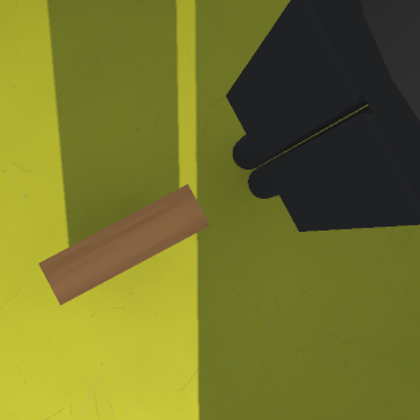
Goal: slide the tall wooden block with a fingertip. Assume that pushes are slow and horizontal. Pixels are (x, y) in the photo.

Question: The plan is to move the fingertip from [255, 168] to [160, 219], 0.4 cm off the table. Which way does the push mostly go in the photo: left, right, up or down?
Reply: left

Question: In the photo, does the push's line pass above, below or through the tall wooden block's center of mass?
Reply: Through it

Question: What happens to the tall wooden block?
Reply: It slides along with almost no turn.
